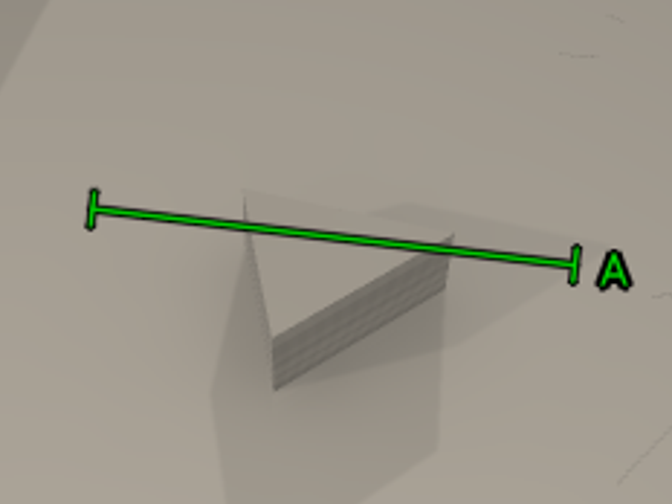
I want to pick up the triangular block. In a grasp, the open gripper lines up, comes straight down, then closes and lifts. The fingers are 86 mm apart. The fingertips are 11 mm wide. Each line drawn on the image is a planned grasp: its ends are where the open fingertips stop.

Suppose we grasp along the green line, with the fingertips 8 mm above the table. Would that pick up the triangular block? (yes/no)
yes
